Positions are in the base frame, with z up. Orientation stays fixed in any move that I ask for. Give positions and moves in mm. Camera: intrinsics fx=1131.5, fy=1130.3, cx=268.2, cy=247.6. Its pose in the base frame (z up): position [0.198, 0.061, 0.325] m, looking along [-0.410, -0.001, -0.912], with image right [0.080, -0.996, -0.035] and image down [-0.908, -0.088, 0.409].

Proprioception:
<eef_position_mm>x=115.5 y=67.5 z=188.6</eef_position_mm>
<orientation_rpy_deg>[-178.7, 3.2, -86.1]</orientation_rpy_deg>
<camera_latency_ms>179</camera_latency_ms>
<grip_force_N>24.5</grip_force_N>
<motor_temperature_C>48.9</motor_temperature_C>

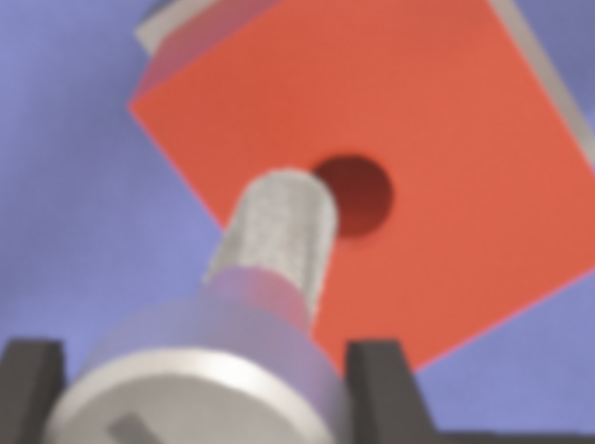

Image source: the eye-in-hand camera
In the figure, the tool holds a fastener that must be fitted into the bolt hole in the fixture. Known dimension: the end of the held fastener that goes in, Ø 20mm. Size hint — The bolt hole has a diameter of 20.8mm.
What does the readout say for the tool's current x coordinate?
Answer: 115.5
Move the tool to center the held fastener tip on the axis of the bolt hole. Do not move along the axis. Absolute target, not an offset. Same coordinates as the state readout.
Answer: x=110.8 y=54.1 z=188.6
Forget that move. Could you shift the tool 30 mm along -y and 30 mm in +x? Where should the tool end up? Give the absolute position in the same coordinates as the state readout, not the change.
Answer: x=145.5 y=37.5 z=188.6
